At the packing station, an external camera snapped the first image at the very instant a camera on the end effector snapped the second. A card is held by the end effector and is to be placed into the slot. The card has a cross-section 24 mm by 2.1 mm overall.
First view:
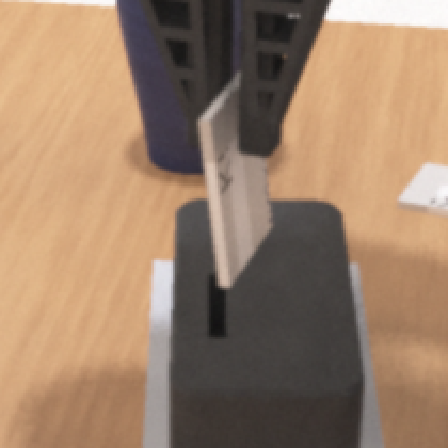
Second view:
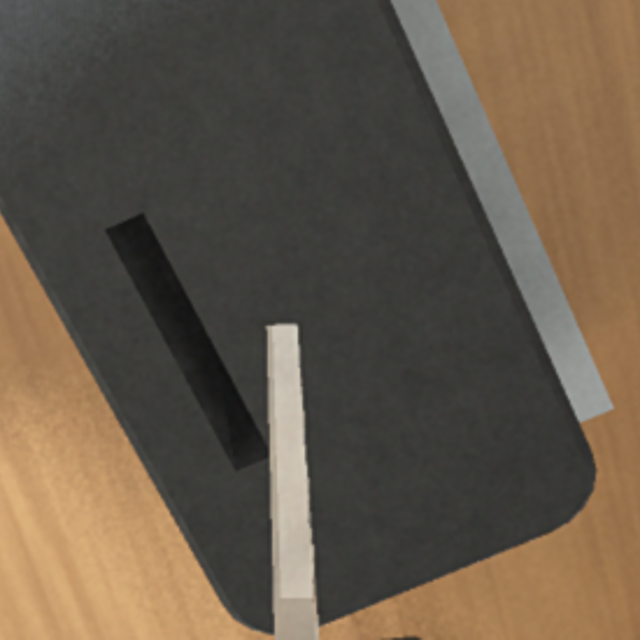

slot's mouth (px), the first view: x=217, y=305
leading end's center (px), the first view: x=246, y=255
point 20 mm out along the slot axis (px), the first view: x=219, y=208
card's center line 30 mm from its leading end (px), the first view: x=229, y=102
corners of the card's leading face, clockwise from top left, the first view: x=262, y=225, x=272, y=226, x=230, y=287, x=219, y=287
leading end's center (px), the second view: x=292, y=461
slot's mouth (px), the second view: x=191, y=346
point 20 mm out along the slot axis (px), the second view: x=213, y=516
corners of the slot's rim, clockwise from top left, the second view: x=104, y=229, x=143, y=212, x=272, y=456, x=235, y=471
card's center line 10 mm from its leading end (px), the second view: x=297, y=568
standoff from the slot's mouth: 13 mm
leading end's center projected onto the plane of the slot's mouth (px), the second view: x=269, y=362
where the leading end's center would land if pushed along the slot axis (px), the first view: x=245, y=316
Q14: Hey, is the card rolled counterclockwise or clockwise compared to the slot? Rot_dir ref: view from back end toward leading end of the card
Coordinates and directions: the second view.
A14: clockwise
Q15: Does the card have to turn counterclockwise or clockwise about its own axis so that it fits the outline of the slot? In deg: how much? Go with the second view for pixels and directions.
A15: counterclockwise, 19.9 degrees
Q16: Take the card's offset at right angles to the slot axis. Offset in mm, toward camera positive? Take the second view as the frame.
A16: -3 mm
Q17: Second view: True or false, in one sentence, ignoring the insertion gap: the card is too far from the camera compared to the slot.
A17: True, it is too far from the camera.
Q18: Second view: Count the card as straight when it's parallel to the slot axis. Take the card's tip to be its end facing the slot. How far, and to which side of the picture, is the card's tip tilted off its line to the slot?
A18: 6.9° to the right
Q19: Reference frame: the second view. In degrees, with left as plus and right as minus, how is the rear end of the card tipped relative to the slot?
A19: +6.9°
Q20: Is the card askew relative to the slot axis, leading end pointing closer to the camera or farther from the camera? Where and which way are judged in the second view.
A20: closer
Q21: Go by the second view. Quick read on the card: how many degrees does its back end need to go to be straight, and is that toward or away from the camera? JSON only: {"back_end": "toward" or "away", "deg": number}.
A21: {"back_end": "toward", "deg": 2.3}
